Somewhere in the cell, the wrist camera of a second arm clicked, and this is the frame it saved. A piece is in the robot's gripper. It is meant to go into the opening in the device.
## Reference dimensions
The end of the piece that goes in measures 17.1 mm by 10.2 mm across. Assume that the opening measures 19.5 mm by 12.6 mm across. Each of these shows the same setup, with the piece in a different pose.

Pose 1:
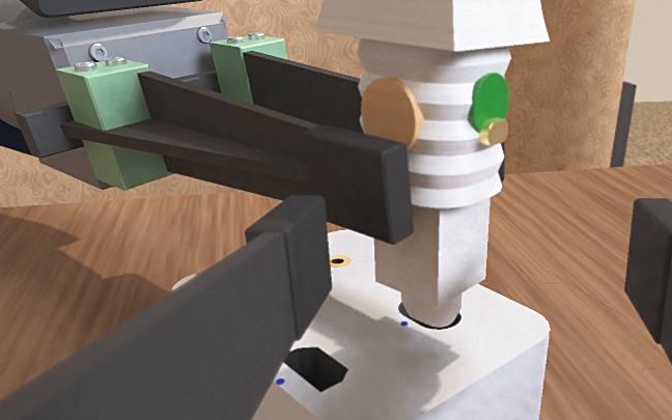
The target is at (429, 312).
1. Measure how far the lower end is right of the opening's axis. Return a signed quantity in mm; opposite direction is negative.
+0.3
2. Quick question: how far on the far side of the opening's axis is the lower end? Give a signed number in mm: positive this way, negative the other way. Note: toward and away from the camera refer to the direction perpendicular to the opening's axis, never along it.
-15.9
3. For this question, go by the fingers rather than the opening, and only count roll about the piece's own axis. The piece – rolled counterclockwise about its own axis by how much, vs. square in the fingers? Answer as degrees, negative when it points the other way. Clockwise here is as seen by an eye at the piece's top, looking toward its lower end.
0

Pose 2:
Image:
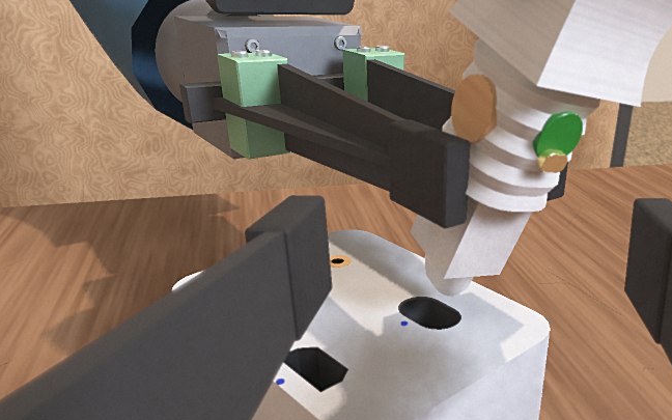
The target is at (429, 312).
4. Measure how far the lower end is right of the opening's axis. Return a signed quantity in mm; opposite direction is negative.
+3.5
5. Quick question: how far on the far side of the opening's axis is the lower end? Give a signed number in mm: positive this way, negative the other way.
+3.6
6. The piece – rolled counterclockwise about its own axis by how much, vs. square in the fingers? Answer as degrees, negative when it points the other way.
-7

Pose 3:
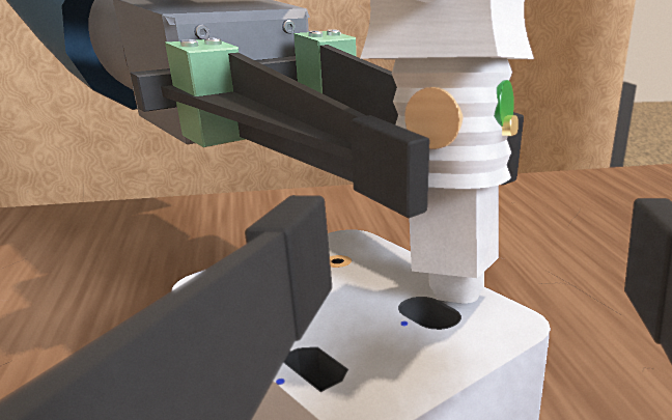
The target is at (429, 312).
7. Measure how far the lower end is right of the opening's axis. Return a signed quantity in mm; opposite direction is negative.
+8.0
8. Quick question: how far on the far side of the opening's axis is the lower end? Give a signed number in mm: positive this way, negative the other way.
+7.4
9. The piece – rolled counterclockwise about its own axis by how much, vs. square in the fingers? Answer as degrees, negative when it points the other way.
+24

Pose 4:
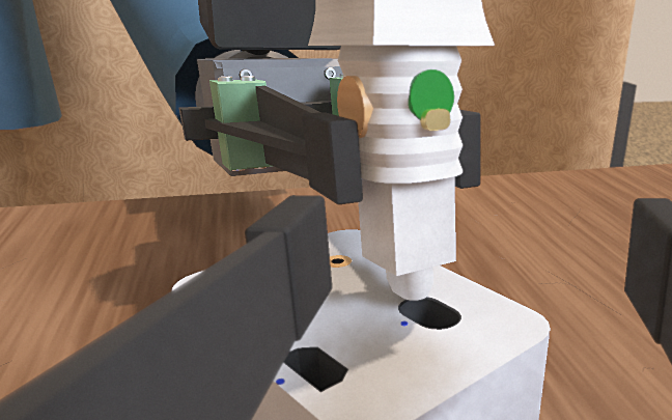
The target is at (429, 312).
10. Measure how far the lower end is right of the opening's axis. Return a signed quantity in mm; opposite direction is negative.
-5.7
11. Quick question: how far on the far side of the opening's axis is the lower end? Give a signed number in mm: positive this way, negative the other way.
+5.1
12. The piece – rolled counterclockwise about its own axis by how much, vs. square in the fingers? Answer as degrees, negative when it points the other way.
+6

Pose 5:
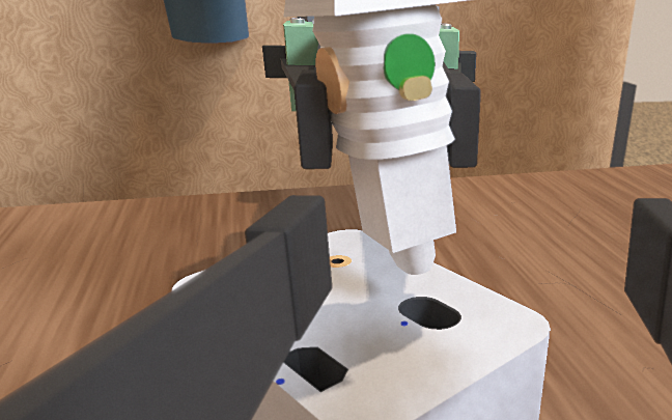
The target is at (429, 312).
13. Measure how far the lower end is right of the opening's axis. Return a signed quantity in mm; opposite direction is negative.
-4.6
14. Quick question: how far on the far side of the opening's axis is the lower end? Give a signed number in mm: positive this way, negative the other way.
+5.0
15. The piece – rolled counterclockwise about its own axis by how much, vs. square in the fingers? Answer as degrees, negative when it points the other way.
+22
